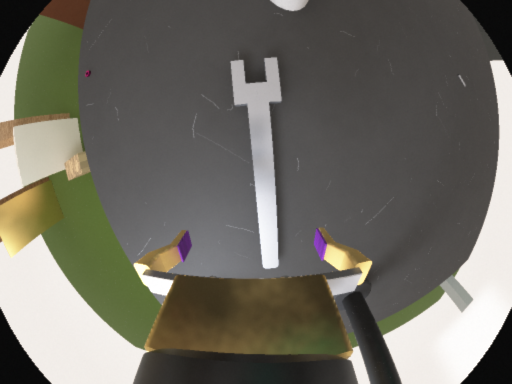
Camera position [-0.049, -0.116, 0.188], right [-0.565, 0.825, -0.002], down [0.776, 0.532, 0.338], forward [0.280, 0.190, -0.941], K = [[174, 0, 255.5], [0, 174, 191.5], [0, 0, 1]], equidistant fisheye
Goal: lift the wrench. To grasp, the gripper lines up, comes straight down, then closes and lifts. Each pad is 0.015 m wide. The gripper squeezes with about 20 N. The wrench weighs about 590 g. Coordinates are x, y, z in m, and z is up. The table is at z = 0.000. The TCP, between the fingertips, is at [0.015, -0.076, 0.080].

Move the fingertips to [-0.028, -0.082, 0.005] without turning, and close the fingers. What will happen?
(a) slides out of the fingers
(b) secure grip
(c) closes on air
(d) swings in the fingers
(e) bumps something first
b

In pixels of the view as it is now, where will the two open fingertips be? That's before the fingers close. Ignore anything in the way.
[226, 167] and [314, 165]

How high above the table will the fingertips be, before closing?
0.005 m

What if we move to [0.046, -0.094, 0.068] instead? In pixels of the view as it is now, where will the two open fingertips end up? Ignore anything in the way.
[166, 241] and [271, 243]

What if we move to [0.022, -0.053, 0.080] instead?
[211, 256] and [327, 252]

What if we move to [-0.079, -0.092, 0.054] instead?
[240, 119] and [358, 124]

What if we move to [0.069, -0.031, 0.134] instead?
[200, 339] and [319, 337]
